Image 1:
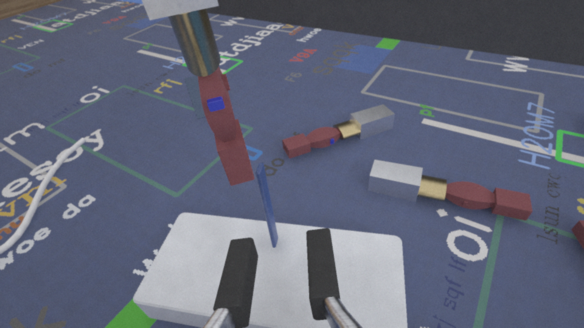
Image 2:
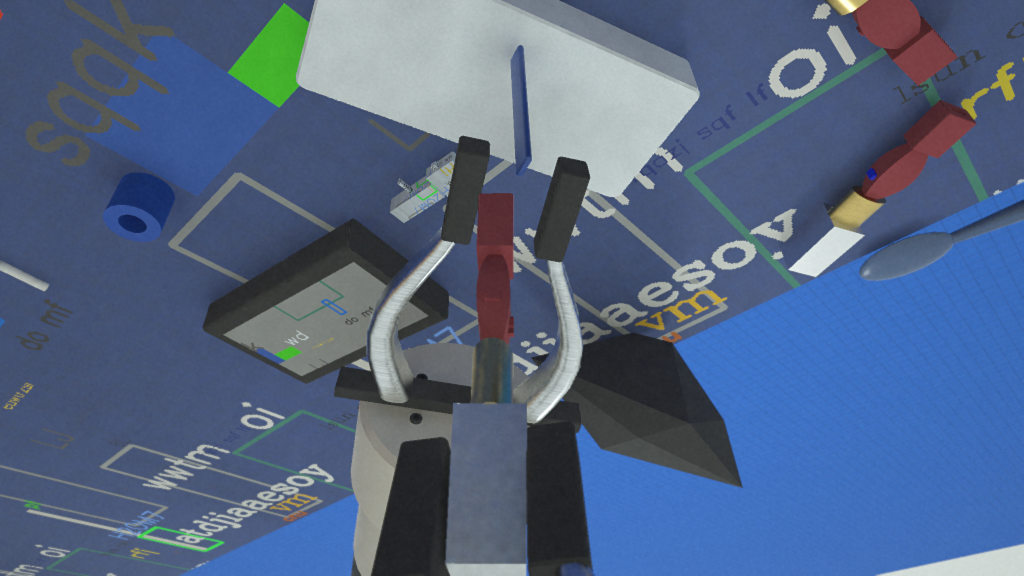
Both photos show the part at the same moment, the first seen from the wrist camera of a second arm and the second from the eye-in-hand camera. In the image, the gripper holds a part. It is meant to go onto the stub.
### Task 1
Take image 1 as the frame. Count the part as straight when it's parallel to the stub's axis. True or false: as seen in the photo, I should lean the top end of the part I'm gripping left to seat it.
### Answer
False

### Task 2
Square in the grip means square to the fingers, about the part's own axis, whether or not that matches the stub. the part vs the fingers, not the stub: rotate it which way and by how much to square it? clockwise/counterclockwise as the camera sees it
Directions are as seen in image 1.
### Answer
counterclockwise, 8°

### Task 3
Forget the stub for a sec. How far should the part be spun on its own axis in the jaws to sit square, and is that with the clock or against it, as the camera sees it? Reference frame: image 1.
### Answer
8 degrees against the clock

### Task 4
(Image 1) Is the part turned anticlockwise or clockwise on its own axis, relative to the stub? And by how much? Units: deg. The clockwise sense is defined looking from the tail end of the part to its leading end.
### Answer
Anticlockwise, 26 deg

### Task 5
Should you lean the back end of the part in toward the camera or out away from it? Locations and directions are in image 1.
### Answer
away

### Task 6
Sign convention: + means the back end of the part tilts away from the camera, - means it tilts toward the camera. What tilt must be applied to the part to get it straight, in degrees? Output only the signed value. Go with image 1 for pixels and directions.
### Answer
+4

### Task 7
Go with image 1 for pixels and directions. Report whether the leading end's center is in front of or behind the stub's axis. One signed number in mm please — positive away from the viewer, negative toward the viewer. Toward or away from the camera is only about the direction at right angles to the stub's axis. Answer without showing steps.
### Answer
-7.4

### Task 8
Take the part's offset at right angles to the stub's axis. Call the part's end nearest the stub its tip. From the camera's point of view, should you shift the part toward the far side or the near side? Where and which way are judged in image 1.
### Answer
The far side
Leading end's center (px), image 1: (239, 169)
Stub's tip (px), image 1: (259, 167)
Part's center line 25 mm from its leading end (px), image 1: (221, 115)
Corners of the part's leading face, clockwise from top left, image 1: (225, 160), (248, 154), (255, 180), (230, 186)
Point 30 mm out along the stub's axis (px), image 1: (245, 103)
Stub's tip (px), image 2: (524, 167)
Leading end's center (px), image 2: (496, 210)
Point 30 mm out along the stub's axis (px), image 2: (529, 253)
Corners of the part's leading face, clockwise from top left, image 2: (478, 192), (513, 192), (513, 227), (481, 227)
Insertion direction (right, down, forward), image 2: [-0.03, -0.78, 0.63]
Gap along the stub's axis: 8.1 mm
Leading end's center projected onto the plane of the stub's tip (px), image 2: (496, 189)
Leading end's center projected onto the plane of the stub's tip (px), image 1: (244, 184)

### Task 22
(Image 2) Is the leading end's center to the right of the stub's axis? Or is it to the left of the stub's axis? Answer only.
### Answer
Left

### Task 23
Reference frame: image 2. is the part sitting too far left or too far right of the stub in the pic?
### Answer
too far left

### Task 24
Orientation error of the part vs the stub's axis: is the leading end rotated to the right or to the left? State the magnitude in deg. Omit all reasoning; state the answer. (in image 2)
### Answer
Right, 2 deg

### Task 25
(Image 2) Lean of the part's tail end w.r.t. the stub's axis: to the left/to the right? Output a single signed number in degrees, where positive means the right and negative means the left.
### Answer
-2
